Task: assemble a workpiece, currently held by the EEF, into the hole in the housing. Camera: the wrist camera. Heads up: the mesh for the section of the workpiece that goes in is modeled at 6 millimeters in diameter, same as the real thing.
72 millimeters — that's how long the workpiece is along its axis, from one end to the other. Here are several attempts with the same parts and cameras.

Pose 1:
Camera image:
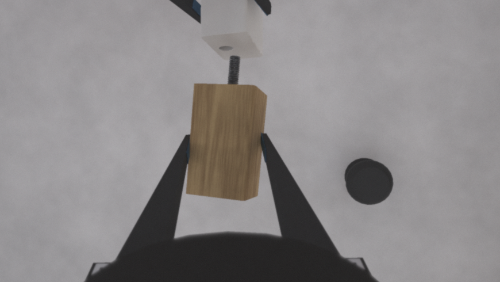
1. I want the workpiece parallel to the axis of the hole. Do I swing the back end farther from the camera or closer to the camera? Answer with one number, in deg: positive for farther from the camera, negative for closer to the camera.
-3
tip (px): (235, 56)
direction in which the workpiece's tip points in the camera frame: [0.09, -1.00, 0.05]

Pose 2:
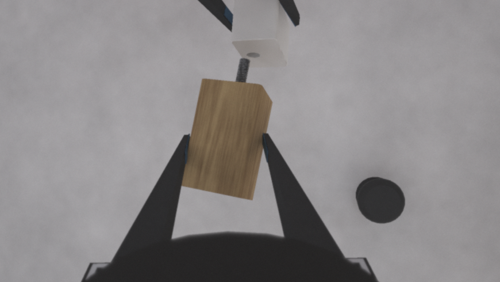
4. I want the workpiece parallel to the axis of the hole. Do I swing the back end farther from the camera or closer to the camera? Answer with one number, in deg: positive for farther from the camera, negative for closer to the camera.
0
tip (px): (245, 59)
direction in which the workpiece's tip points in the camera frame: [0.20, -0.97, 0.15]

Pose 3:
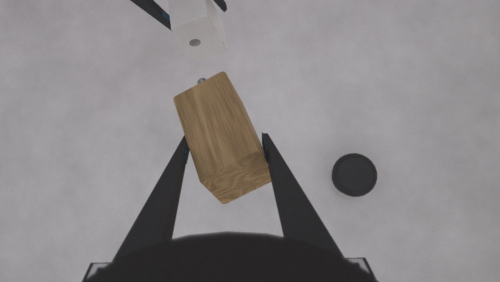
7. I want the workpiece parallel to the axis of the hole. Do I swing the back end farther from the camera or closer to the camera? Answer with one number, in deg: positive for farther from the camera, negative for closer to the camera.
16
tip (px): (201, 81)
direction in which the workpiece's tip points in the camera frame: [-0.29, -0.73, 0.61]

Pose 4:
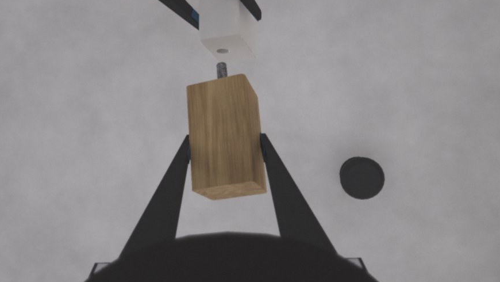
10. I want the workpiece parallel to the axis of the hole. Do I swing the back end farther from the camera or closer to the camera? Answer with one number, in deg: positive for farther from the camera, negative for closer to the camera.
11
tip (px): (221, 64)
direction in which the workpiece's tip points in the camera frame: [-0.07, -0.93, 0.35]

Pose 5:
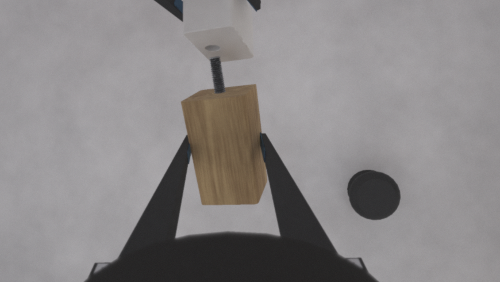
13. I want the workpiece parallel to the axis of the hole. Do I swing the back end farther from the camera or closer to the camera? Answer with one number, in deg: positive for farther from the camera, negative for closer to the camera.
-25
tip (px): (214, 57)
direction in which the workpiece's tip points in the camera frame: [-0.15, -0.95, -0.27]

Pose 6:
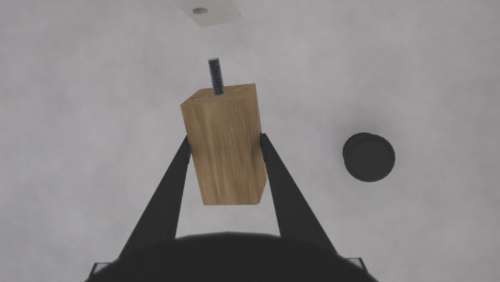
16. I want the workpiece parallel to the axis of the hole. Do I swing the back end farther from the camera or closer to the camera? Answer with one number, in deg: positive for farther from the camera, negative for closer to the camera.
-24
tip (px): (213, 58)
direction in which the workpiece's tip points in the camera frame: [-0.16, -0.93, -0.34]
